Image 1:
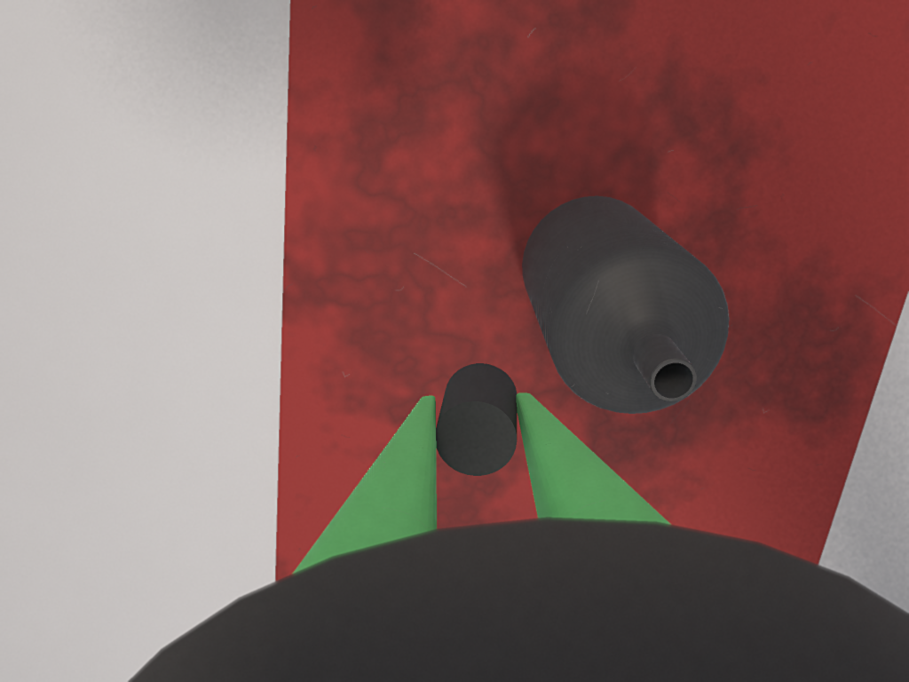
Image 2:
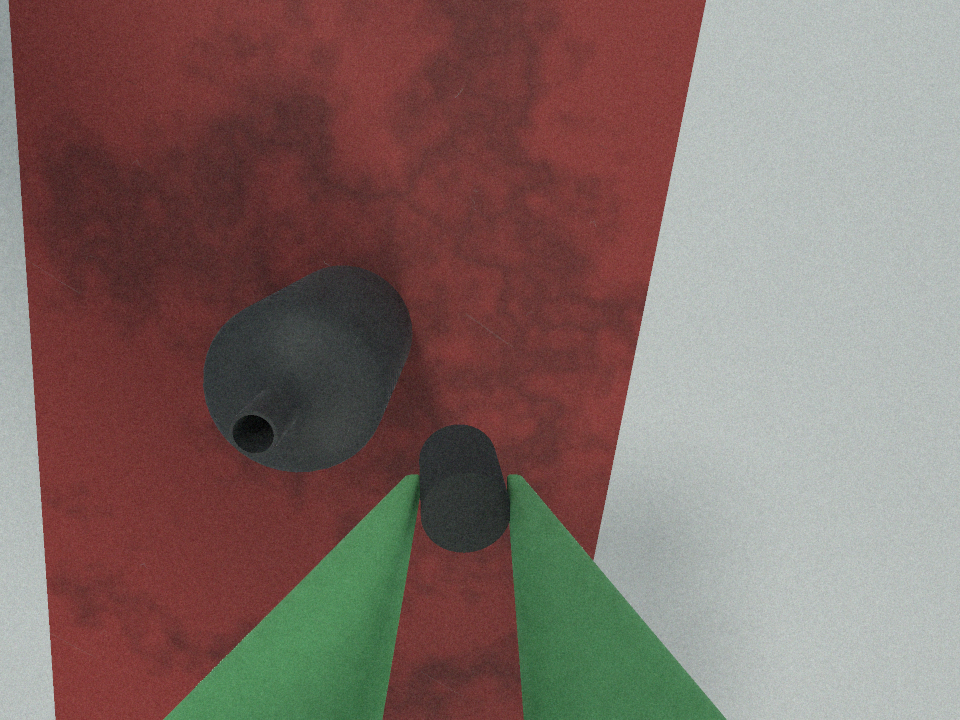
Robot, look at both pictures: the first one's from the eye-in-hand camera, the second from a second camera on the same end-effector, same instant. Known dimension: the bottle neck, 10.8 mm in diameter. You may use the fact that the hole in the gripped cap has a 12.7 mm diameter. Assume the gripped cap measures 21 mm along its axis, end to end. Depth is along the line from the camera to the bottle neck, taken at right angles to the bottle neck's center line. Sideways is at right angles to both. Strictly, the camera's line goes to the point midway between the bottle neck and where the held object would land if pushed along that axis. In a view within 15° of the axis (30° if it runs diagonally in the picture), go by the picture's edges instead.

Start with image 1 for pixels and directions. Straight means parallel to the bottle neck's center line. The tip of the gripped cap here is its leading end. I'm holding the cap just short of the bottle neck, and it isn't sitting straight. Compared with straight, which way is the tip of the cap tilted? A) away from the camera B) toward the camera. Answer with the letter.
A
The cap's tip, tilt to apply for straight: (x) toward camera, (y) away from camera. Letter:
x
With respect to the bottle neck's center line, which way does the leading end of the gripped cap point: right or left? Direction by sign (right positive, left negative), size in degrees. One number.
+5
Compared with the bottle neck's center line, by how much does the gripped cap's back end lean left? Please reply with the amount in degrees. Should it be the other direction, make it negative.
+5
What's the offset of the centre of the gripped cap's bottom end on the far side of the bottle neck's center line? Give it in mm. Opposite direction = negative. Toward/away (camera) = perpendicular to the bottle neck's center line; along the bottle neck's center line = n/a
-19
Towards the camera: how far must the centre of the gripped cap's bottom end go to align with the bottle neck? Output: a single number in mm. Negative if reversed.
-19
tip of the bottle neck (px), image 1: (673, 380)
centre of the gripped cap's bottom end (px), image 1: (480, 396)
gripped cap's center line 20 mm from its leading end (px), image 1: (475, 437)
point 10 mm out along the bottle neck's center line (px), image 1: (687, 399)
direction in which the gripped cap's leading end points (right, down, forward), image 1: [0.08, -0.32, 0.94]
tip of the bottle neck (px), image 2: (253, 434)
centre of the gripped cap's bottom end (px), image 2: (457, 459)
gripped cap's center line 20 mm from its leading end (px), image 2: (466, 511)
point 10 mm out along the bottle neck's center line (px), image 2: (235, 453)
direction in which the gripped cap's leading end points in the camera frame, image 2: [-0.10, -0.31, 0.95]
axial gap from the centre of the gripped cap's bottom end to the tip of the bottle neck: 9 mm
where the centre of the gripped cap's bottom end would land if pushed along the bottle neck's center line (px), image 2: (459, 441)
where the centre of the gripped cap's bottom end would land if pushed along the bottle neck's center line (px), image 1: (478, 379)
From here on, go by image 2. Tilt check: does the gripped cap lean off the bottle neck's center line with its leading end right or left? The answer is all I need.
left
